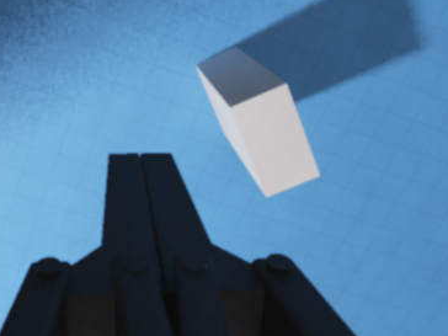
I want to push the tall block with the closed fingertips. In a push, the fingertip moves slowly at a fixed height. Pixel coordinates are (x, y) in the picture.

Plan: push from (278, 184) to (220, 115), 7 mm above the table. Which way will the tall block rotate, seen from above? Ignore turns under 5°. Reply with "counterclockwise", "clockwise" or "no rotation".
clockwise
